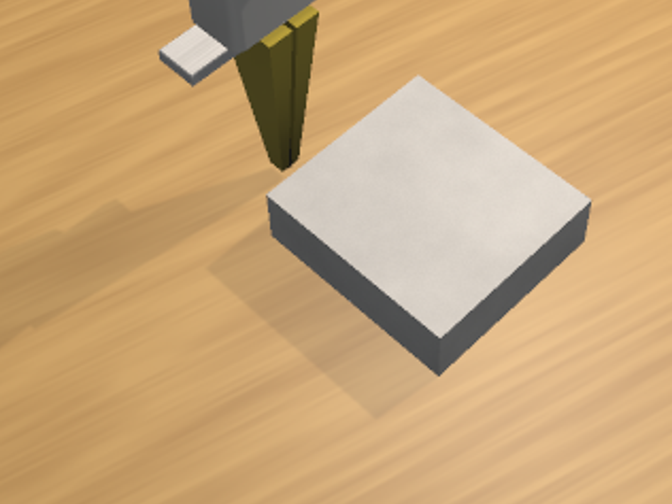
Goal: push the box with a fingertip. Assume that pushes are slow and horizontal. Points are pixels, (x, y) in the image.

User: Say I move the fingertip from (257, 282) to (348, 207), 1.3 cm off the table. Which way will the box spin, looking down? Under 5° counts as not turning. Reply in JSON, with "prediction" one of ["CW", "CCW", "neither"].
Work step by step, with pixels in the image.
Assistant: In the image, it goes mostly right.
The center of mass is at (427, 218).
The push's line passes above the center of mass.
Pushing right, above the center of mass, turns it clockwise.
Answer: {"prediction": "CW"}
